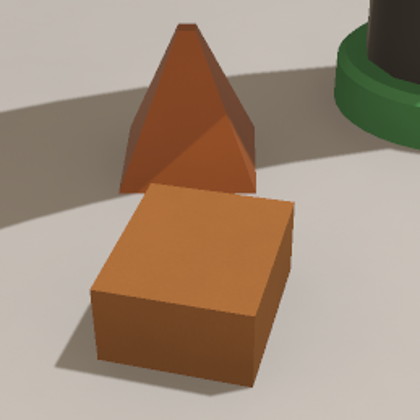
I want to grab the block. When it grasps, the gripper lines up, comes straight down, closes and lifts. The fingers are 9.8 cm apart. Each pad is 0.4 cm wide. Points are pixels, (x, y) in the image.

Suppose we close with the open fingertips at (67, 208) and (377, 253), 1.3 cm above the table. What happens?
It's held firmly, and lifts cleanly.
